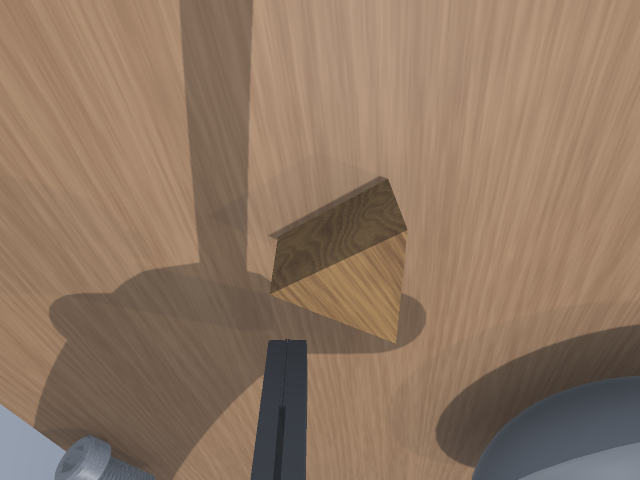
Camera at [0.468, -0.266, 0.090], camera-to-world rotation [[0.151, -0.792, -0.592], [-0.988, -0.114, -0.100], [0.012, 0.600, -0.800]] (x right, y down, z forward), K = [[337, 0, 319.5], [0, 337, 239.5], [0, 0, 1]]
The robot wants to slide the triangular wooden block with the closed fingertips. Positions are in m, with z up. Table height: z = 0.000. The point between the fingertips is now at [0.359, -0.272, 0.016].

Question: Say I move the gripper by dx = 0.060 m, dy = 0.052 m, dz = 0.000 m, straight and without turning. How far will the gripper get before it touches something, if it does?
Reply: All the way

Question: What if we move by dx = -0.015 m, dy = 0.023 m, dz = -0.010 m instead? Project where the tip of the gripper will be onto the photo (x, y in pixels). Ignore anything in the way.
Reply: [232, 352]

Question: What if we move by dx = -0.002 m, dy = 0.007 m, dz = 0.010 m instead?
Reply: [267, 384]

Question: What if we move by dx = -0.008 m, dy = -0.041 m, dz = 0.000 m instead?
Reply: [390, 376]
